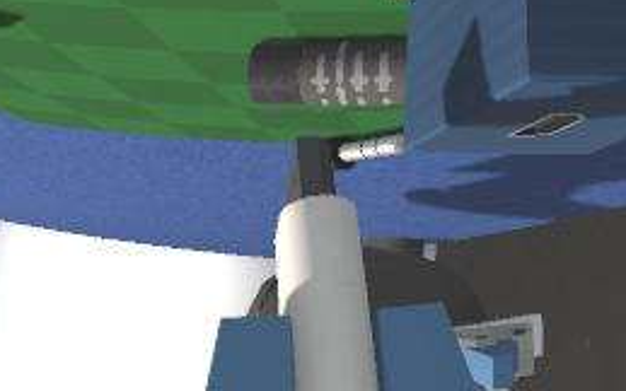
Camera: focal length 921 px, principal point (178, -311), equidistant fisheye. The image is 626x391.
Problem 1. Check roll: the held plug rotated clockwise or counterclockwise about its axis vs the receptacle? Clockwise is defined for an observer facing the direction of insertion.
Counterclockwise
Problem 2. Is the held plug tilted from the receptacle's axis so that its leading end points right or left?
Left
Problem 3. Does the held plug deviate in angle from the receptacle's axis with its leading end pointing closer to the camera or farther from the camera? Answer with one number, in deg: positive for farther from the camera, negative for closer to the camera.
20
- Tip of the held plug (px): (307, 162)
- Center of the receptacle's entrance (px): (549, 125)
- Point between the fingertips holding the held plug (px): (326, 329)
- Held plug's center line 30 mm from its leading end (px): (328, 378)
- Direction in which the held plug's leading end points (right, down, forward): [0.00, -0.52, 0.86]
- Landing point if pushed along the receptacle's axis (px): (311, 118)
